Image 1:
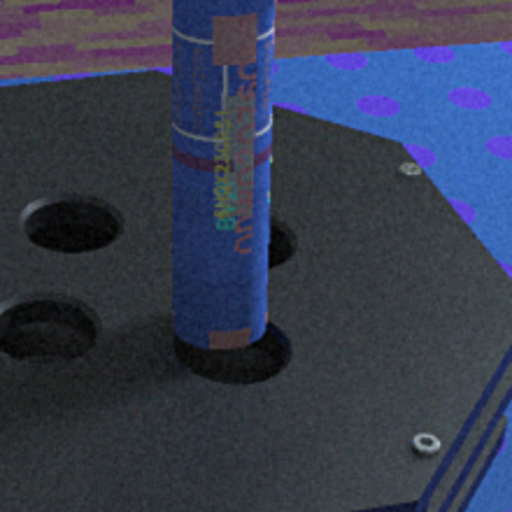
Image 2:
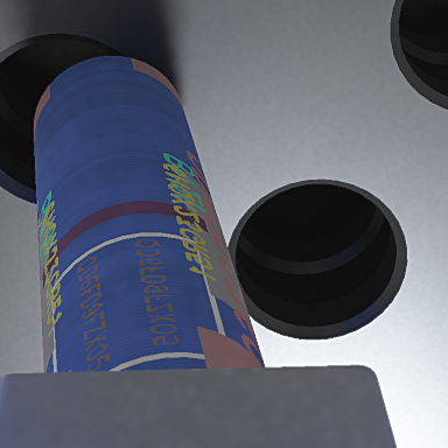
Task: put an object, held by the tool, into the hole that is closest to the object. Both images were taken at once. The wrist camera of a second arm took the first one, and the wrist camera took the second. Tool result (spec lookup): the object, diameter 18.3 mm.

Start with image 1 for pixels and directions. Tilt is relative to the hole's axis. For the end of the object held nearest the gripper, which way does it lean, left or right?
left

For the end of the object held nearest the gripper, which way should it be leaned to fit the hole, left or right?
right

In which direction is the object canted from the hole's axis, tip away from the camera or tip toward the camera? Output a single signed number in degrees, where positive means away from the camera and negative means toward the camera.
-6

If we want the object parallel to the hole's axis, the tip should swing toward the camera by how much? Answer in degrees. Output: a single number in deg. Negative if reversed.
-6
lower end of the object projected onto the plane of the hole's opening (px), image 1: (218, 329)
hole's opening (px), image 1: (232, 346)

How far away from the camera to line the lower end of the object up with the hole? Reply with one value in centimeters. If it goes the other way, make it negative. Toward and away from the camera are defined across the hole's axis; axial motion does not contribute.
-0.50

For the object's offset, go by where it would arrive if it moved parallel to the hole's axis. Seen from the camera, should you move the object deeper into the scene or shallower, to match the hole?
Shallower
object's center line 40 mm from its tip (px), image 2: (140, 300)
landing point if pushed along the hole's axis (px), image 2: (110, 122)

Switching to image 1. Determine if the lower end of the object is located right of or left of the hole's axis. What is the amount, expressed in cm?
left, 0.31 cm
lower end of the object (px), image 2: (109, 126)
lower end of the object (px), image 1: (219, 324)
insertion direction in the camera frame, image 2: [-0.03, -0.32, 0.95]
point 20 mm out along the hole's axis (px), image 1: (240, 263)
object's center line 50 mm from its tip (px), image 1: (222, 90)
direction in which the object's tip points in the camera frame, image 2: [-0.15, -0.31, 0.94]
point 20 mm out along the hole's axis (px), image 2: (45, 198)
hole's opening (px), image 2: (61, 122)

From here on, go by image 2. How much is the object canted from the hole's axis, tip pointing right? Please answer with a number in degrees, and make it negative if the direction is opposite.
-7

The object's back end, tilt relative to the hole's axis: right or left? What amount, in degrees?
right, 7°
